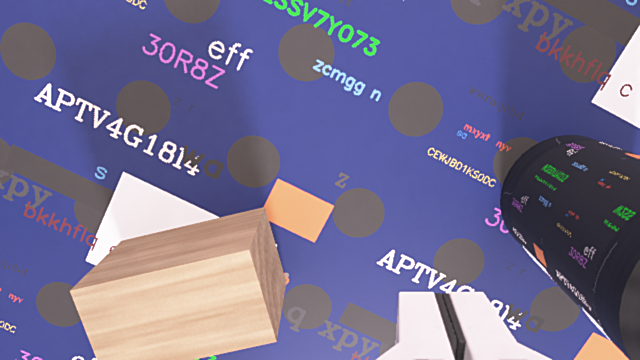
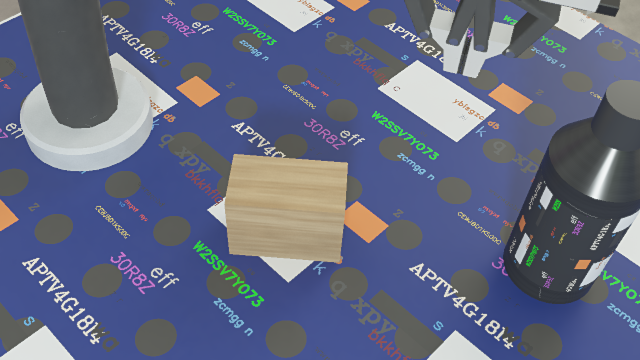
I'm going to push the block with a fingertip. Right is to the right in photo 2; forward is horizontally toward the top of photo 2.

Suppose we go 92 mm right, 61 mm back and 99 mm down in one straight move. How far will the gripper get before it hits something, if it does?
About 49 mm
